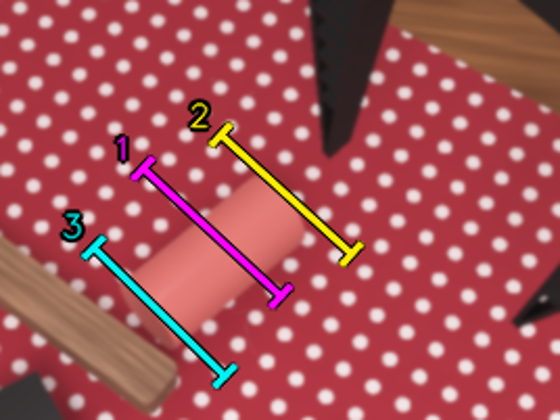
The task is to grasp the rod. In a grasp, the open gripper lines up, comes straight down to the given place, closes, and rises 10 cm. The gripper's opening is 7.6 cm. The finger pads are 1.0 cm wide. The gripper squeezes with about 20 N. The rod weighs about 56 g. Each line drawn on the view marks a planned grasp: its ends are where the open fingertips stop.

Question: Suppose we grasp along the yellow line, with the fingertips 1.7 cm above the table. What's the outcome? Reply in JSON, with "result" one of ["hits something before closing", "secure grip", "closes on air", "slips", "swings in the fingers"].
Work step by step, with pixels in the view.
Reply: Open fingertips: (220, 134) and (351, 253)
Way in: clear.
Between the pads: nothing. They close 0.2 cm to the side of it.
Answer: {"result": "closes on air"}
